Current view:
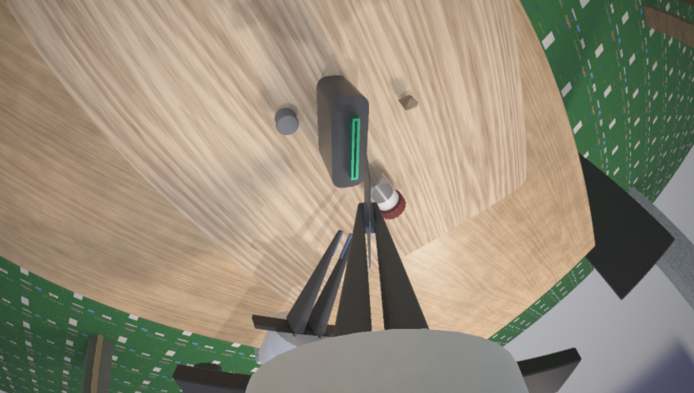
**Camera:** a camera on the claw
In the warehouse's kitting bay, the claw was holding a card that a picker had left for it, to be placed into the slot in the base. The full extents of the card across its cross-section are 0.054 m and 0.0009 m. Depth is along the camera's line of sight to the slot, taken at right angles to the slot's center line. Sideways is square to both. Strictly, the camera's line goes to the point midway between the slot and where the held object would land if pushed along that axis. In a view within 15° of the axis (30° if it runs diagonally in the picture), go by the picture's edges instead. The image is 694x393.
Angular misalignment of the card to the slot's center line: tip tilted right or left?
right

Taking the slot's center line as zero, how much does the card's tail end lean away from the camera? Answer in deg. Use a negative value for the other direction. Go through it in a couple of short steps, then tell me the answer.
Tip at (364, 169)
50 mm back along its center line: (367, 197)
If it were straight, that would be at (389, 210)
The difference has a component of 18.4 px towards the camera
At about 1.1 px/mm, that's 18.4 / 1.1 = 16.7 mm
Its tail end leans asin(16.7 / 50) = 20° that way, so its tip points away from the camera
Final answer: -20

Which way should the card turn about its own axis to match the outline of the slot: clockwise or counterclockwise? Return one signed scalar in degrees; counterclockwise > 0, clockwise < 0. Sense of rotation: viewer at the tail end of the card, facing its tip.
-1
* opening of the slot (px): (355, 150)
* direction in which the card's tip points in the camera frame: [0.01, -0.43, 0.90]
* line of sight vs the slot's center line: 35°
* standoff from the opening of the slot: 27.7 mm
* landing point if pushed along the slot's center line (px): (353, 151)
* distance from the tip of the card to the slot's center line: 1.9 mm
